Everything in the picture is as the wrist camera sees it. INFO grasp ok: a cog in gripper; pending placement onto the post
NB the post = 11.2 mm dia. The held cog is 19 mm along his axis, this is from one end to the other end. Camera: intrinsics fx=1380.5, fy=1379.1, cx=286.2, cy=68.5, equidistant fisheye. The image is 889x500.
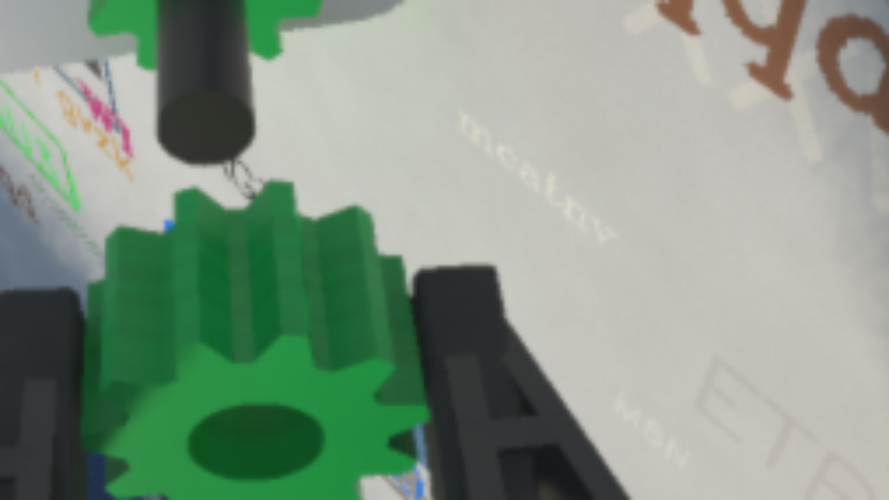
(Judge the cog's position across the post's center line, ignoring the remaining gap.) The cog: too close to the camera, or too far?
Too far
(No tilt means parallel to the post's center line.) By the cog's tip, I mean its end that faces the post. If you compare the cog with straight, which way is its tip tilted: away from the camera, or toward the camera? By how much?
Toward the camera, 2 degrees
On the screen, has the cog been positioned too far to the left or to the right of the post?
It has been positioned too far to the right.
